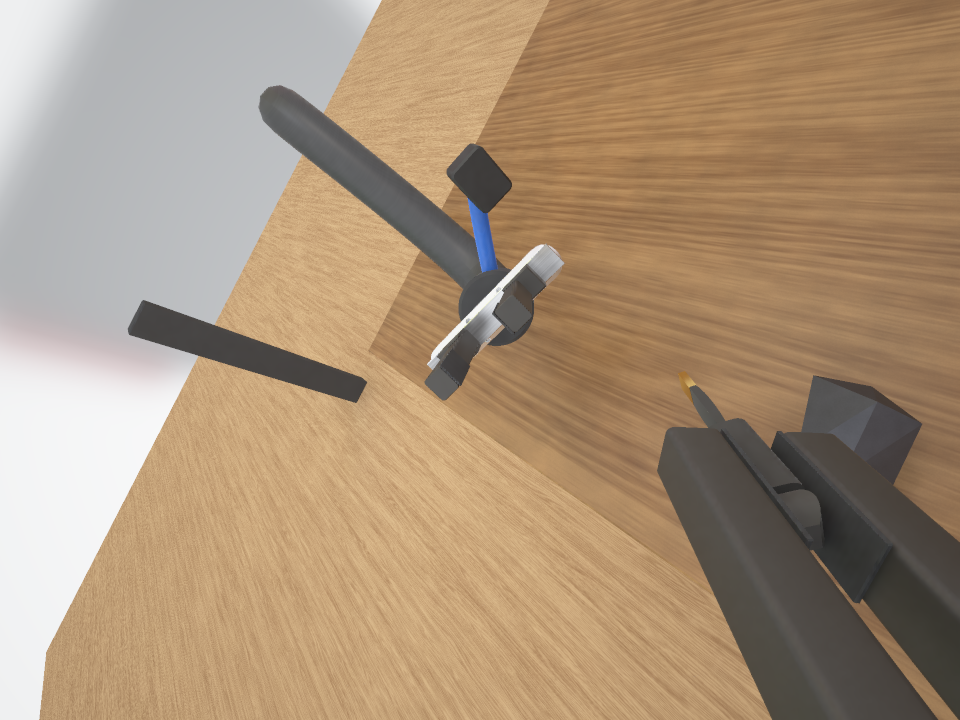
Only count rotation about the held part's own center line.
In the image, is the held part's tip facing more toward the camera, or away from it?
away

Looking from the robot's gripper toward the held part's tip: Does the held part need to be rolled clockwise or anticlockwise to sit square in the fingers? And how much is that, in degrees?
23° clockwise

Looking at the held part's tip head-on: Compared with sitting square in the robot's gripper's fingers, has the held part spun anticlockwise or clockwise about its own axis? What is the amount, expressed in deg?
23° clockwise
